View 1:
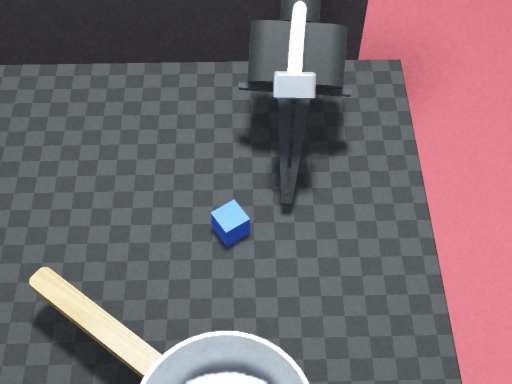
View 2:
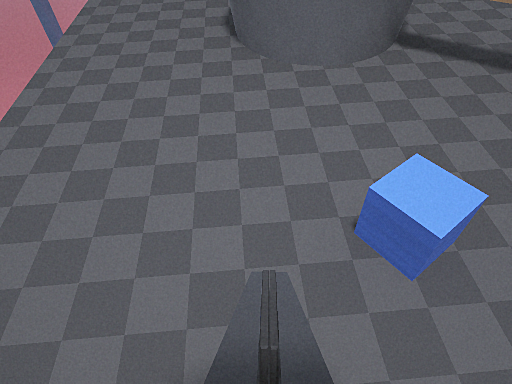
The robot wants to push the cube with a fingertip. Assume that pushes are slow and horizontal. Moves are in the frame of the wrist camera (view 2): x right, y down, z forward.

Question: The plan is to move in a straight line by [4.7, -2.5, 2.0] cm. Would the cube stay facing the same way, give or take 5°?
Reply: No

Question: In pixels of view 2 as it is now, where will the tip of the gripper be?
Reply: [387, 208]

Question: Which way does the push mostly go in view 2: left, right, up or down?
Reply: right

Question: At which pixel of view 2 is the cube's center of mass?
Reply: [414, 216]

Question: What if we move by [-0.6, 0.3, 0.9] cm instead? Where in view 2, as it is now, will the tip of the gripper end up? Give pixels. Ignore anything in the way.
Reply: [252, 286]
